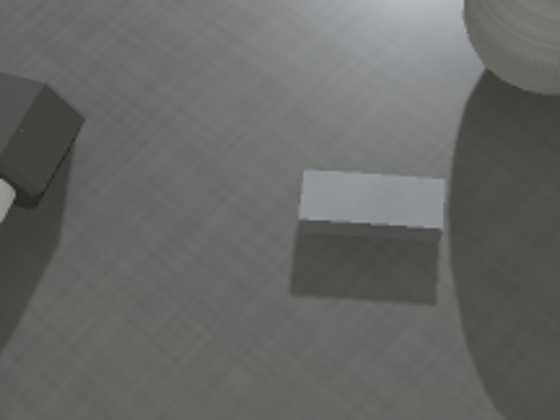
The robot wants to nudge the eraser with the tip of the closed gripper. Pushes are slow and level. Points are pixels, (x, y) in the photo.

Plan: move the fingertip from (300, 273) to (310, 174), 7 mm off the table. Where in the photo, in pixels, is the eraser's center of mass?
(372, 205)

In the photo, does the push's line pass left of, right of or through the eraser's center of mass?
Left of it

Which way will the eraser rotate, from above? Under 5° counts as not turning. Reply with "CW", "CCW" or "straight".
CW
